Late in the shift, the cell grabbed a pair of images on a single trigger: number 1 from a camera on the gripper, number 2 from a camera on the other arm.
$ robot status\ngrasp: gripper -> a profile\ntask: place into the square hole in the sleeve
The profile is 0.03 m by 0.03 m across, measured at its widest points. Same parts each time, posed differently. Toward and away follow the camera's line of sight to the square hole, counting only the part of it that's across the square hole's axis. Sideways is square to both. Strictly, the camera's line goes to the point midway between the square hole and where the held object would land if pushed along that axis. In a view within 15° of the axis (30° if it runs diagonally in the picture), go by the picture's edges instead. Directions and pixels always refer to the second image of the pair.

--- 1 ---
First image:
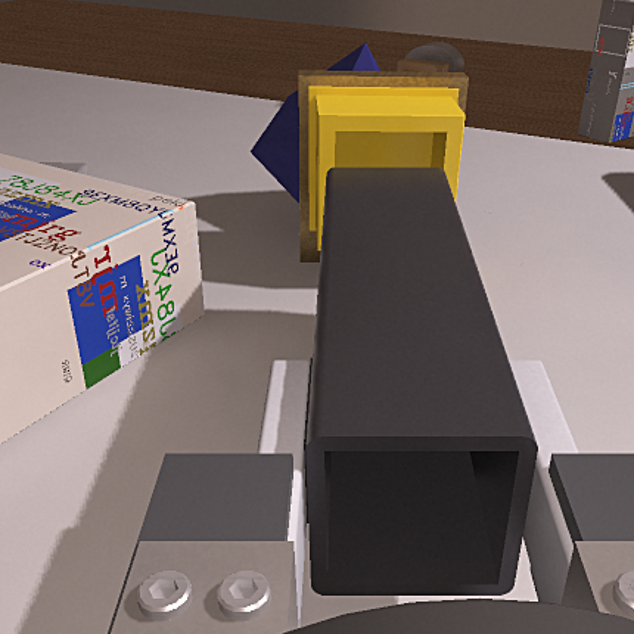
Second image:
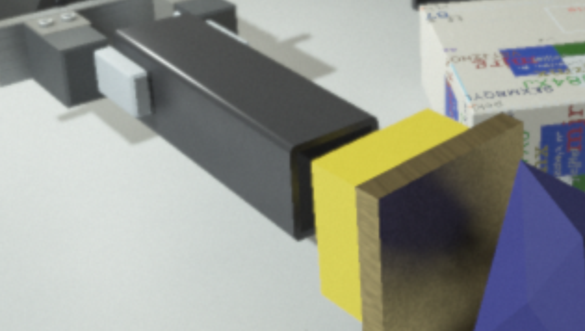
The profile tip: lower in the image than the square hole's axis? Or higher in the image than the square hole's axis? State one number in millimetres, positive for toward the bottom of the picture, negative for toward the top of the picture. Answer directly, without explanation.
0.3
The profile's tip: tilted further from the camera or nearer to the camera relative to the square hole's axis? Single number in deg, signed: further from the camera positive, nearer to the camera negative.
-3
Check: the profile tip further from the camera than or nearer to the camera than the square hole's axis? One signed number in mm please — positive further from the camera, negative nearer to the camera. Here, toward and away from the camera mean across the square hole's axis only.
4.4
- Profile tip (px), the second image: [336, 178]
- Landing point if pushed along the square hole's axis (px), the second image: [383, 204]
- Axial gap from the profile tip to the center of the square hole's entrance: 19.4 mm

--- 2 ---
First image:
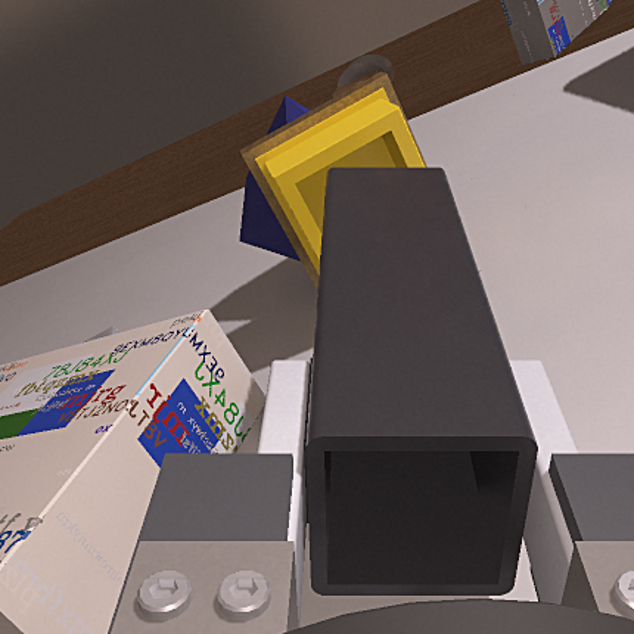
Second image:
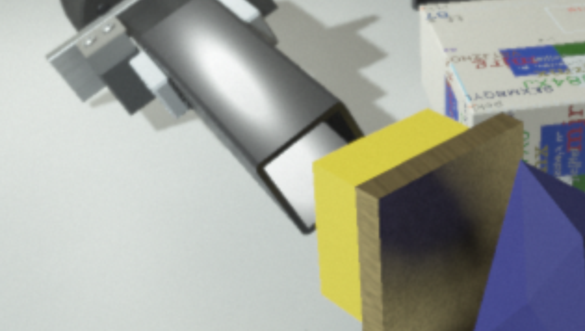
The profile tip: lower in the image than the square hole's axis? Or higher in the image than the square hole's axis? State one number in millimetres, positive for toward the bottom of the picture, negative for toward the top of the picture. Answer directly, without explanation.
0.0
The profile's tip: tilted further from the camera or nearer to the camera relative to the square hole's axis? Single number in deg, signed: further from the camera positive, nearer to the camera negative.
-10
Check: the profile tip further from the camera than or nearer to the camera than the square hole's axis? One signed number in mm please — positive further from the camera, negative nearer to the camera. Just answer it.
-0.1
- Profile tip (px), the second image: [323, 169]
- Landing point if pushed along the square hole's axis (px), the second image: [374, 198]
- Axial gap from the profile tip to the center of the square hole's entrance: 21.4 mm

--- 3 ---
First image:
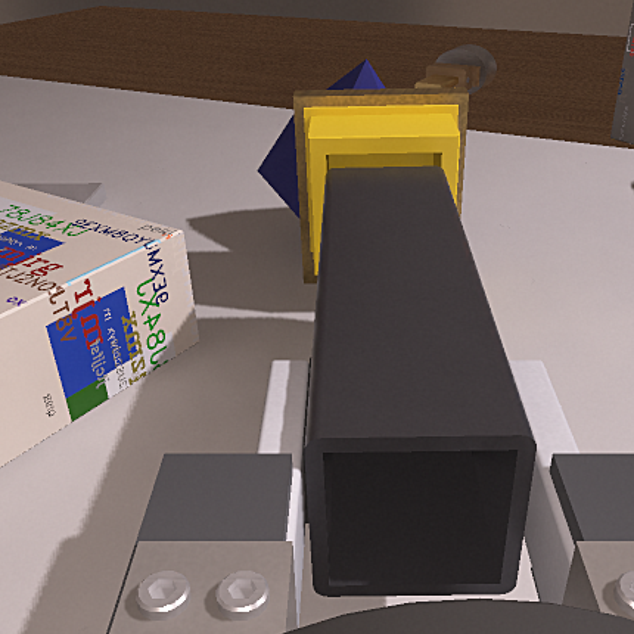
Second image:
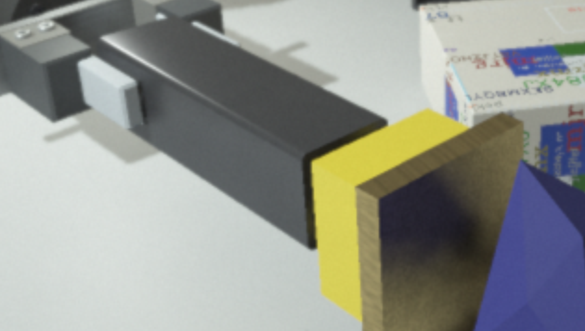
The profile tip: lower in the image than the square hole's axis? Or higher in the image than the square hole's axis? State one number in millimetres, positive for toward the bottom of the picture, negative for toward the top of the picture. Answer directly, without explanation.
-0.1
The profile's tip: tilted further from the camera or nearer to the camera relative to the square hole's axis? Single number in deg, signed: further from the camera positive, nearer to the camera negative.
0
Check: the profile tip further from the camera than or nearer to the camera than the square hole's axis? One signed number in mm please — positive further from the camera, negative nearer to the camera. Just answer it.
0.1
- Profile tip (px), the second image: [348, 183]
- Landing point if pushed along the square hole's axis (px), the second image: [374, 198]
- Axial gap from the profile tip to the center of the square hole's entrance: 10.6 mm

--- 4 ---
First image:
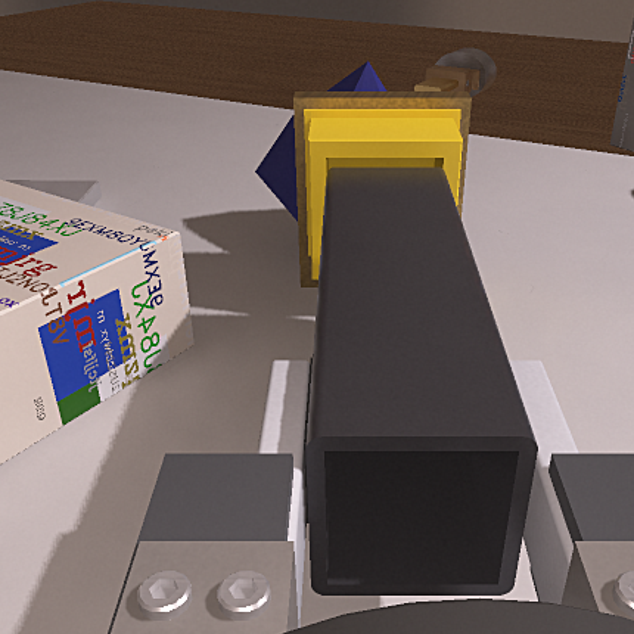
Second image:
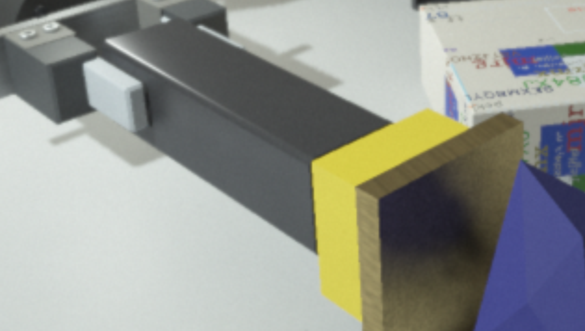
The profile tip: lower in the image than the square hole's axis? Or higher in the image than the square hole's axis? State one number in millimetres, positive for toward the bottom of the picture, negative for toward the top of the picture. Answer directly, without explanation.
0.0
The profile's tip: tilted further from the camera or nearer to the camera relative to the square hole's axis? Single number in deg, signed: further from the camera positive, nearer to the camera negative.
0
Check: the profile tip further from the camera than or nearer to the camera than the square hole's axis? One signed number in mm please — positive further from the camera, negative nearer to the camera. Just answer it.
0.0
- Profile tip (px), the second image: [356, 188]
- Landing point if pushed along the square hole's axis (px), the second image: [374, 198]
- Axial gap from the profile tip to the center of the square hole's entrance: 7.3 mm

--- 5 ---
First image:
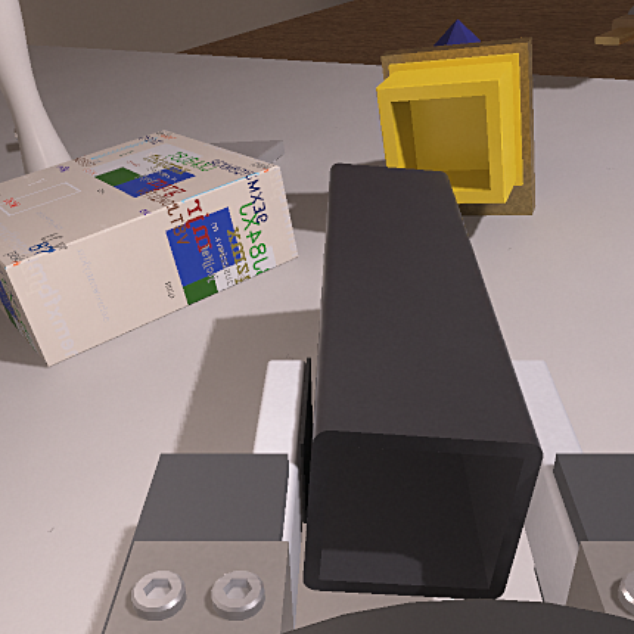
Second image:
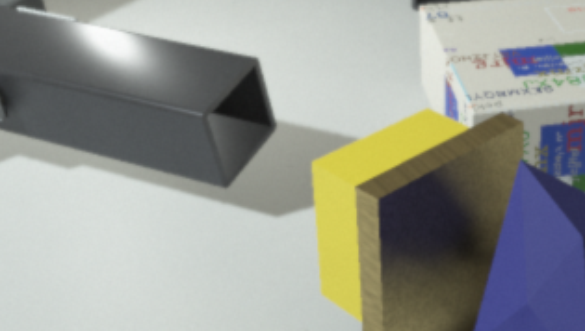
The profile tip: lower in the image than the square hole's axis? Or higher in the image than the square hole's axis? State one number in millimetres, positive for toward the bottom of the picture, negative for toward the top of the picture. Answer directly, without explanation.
-0.1
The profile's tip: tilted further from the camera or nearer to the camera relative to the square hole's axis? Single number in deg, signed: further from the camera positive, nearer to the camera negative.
15
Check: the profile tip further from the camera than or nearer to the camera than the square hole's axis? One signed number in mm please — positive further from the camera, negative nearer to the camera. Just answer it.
-0.1
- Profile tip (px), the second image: [241, 122]
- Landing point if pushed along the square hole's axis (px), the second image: [374, 198]
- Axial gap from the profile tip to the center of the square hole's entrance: 61.1 mm

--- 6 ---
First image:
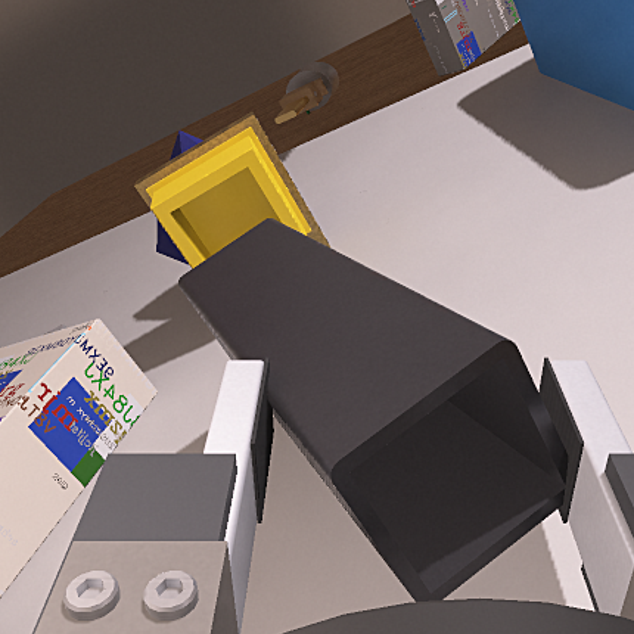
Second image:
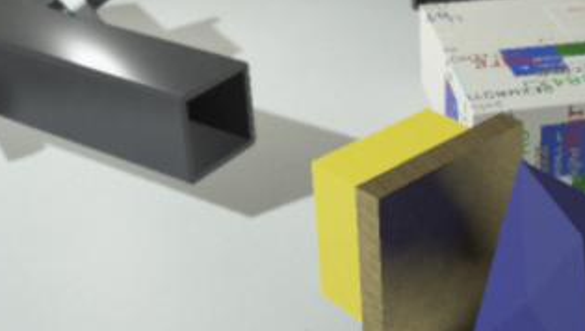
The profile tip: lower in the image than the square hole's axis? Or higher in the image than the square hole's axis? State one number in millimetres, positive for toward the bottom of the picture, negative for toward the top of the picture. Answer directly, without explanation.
3.0
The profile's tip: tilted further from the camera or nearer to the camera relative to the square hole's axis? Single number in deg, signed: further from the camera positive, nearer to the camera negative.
10
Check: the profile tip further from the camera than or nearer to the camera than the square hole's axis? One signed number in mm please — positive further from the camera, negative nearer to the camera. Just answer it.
-2.9
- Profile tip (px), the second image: [219, 121]
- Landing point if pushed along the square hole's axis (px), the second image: [362, 204]
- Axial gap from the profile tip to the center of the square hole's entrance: 66.4 mm
